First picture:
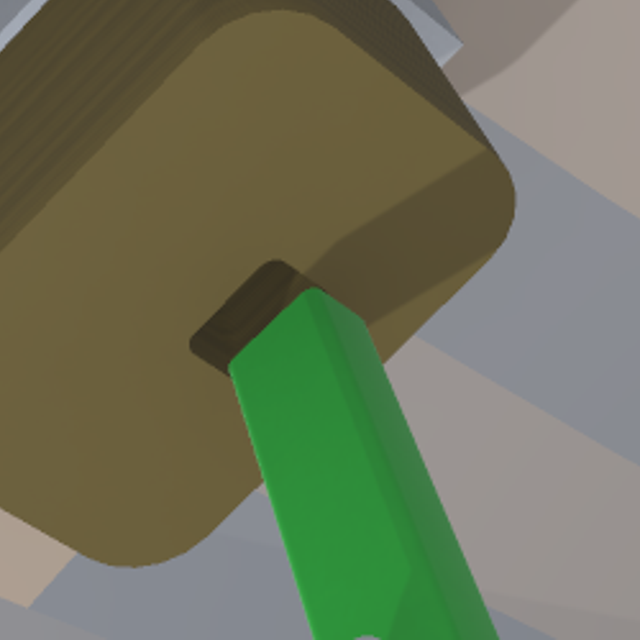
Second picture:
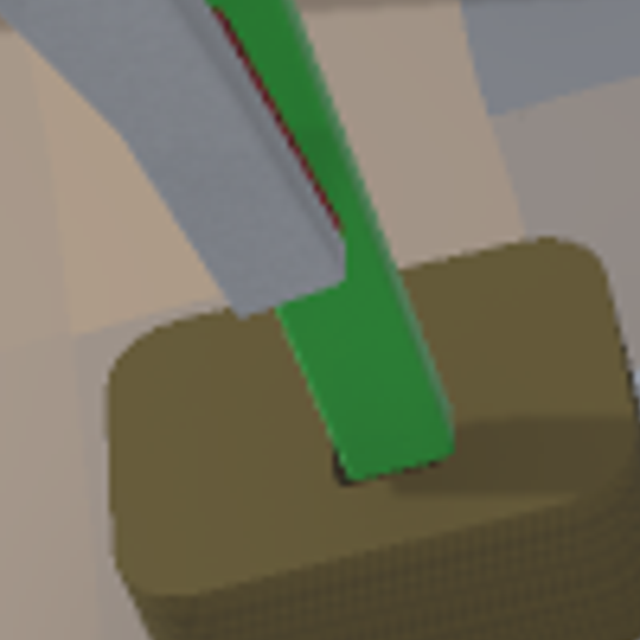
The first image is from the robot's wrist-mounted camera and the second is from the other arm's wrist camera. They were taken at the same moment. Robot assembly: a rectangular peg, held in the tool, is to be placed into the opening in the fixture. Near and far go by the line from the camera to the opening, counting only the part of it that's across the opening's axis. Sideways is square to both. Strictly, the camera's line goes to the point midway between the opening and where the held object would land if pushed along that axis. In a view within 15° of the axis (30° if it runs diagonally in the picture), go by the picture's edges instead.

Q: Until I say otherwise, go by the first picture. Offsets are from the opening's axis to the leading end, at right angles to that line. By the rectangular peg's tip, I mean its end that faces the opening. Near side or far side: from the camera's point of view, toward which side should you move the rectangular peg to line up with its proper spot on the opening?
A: Near side

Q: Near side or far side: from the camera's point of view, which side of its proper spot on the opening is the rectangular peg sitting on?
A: Far side
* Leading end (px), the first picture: (297, 346)
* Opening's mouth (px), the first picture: (260, 322)
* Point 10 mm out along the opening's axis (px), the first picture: (290, 402)
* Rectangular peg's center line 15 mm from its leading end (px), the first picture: (346, 480)
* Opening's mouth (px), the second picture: (390, 444)
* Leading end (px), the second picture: (399, 439)
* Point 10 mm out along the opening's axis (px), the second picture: (368, 381)
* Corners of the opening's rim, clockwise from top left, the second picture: (329, 426), (443, 399), (451, 461), (335, 489)
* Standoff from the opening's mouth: 2.9 mm
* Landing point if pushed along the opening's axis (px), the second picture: (405, 457)
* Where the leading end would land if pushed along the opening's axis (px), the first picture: (288, 323)
